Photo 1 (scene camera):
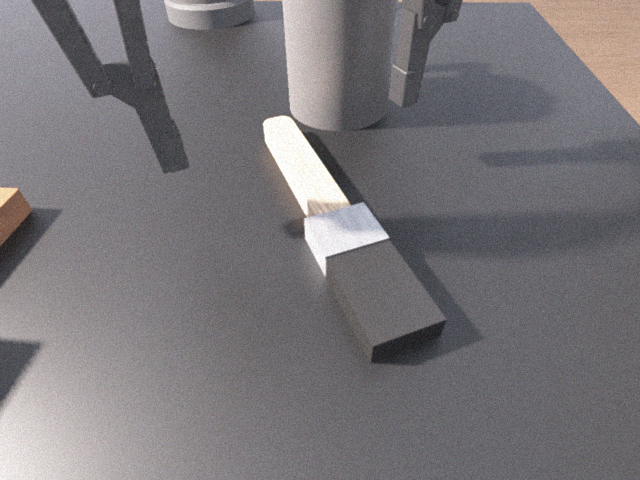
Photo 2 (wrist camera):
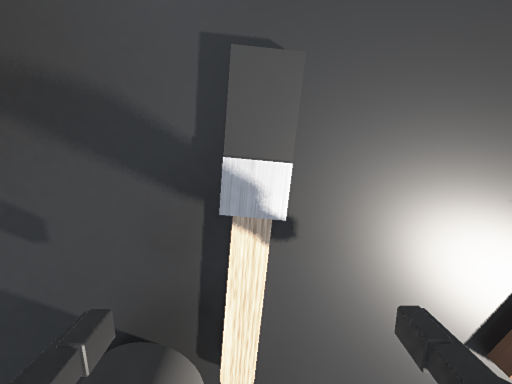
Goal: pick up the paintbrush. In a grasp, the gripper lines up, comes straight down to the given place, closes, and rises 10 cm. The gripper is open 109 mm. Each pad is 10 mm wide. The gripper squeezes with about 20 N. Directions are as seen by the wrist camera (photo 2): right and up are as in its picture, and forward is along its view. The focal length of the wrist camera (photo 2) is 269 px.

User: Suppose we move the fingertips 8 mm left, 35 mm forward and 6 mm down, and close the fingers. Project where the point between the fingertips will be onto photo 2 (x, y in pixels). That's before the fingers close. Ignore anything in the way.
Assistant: (240, 301)

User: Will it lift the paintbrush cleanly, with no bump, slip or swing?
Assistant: Yes.

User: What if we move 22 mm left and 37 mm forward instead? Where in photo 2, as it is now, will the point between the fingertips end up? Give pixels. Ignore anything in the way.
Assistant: (213, 287)

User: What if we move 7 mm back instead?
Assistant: (255, 329)
